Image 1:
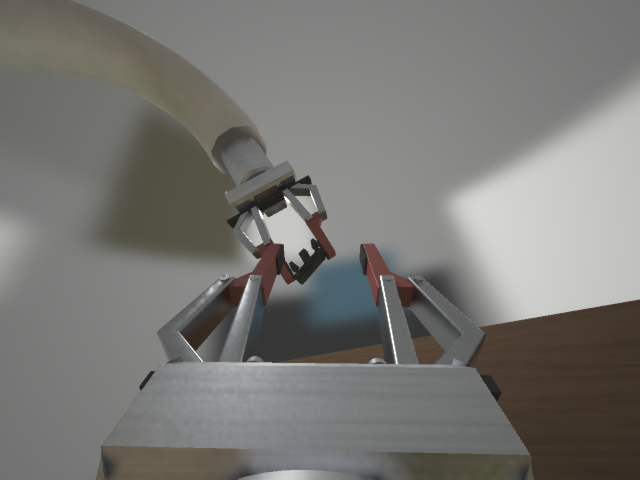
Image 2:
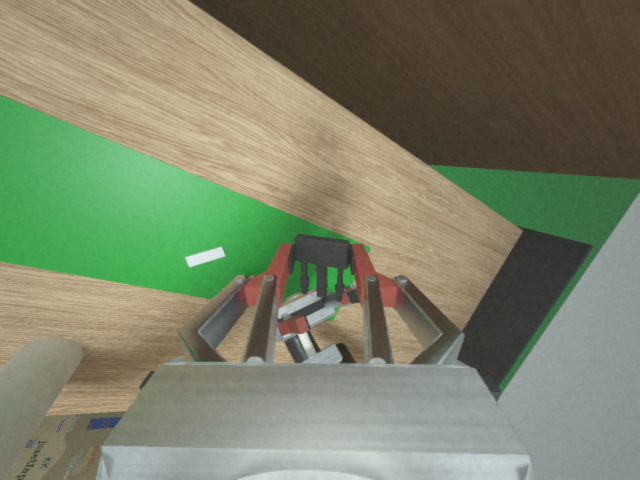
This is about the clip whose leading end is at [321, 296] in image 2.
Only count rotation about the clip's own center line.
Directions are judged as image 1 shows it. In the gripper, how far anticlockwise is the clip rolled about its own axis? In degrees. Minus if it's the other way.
+18.1

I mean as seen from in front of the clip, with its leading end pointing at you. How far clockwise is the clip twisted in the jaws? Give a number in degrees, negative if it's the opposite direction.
-18.1

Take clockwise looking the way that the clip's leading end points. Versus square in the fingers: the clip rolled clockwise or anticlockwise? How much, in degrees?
clockwise, 18.1°
